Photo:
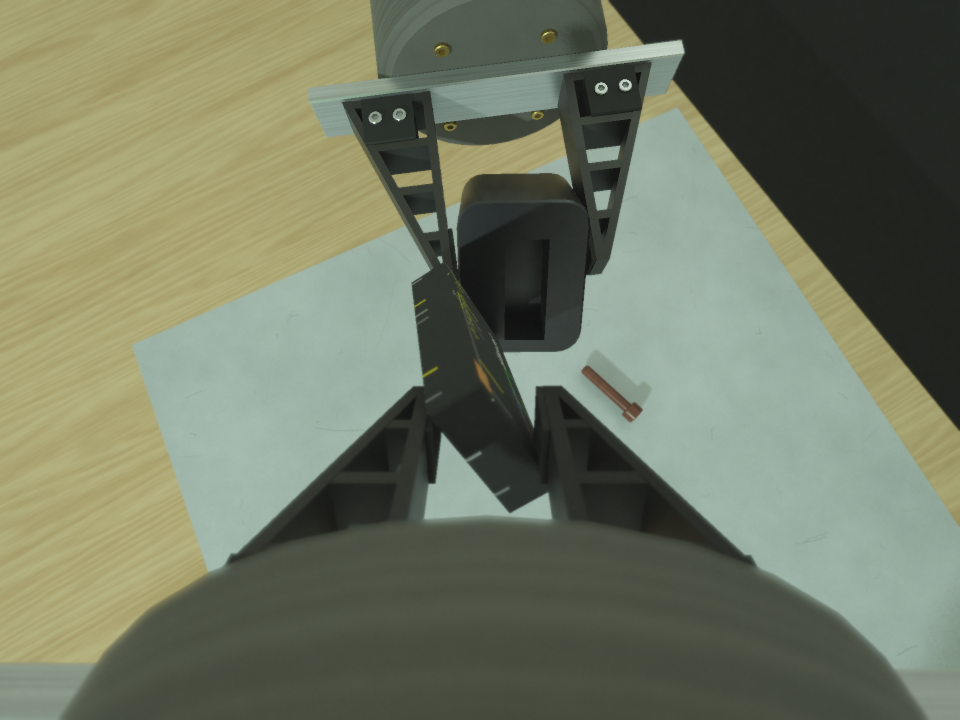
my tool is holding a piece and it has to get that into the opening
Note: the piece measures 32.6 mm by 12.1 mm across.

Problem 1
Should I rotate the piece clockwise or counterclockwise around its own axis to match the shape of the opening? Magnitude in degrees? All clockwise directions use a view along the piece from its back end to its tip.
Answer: clockwise, 30 degrees
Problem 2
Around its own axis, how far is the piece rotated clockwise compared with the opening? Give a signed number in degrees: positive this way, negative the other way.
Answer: -30
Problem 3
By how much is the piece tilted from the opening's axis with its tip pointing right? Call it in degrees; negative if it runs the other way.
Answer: -9
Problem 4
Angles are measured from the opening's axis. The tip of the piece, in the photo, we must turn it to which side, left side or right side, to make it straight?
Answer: right
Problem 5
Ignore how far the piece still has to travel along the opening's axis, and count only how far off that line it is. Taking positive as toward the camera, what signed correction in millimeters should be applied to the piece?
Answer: +4.6 mm
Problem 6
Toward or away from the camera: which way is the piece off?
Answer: Away from the camera
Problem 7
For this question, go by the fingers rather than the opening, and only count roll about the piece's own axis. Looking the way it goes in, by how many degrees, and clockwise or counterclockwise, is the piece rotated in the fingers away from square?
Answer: It's rotated 30° counterclockwise away from square.
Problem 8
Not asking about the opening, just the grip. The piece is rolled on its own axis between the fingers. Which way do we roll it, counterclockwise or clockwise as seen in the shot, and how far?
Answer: Clockwise, 30°
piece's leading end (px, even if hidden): (456, 312)
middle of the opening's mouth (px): (525, 292)
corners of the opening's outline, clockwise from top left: (505, 240), (549, 239), (544, 339), (504, 340)
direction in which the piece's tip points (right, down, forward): [-0.14, -0.48, 0.86]
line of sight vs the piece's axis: 25 degrees
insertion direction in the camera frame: [0.02, -0.49, 0.87]
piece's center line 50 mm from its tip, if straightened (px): (446, 399)
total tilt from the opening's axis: 9 degrees
